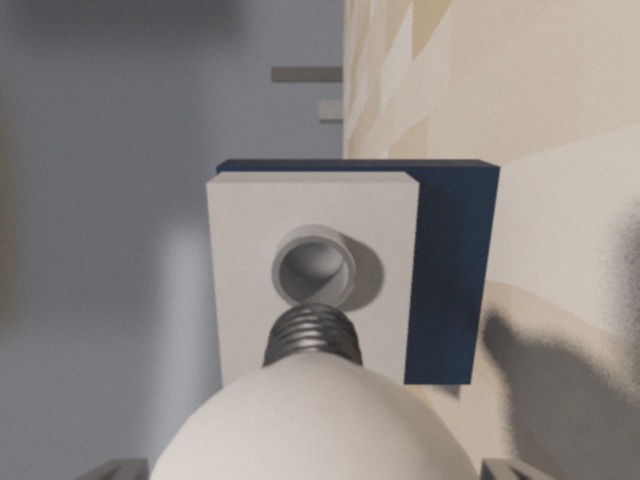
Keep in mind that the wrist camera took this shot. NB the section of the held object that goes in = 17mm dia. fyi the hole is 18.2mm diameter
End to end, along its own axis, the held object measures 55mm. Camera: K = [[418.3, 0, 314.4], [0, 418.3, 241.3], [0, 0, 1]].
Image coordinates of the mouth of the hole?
(313, 274)

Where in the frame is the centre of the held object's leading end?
(312, 341)

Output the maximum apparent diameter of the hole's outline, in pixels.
69 px

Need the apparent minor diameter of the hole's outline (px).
64 px

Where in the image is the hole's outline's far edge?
(313, 306)

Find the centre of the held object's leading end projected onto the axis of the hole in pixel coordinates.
(312, 344)

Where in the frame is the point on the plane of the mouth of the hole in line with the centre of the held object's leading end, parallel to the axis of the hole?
(313, 273)

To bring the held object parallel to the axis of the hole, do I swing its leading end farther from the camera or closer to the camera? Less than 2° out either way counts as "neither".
neither

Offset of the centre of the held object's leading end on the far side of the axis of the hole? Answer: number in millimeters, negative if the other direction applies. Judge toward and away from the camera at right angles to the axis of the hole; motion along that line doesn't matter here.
-0.5

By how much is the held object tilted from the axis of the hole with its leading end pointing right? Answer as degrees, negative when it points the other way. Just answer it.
-1
